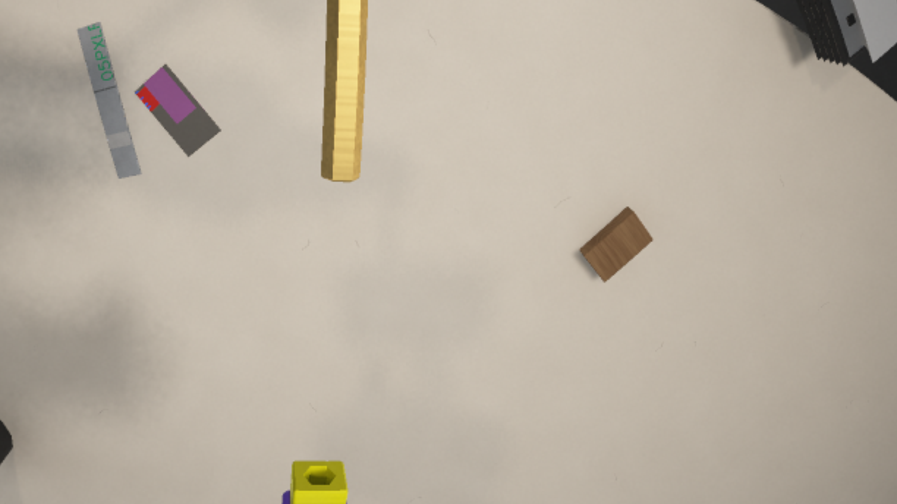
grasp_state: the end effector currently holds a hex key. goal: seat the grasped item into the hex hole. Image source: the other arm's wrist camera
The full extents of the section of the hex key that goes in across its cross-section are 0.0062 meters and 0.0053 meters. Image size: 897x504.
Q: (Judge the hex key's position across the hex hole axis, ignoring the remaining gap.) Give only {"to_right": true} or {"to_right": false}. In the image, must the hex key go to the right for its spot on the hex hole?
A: {"to_right": true}
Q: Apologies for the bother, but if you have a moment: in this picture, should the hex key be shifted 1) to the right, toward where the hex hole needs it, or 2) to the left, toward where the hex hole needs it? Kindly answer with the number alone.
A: 1
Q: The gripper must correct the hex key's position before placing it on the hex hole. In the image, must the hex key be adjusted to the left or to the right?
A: To the right
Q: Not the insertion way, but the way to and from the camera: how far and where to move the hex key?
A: 3.6 mm closer to the camera
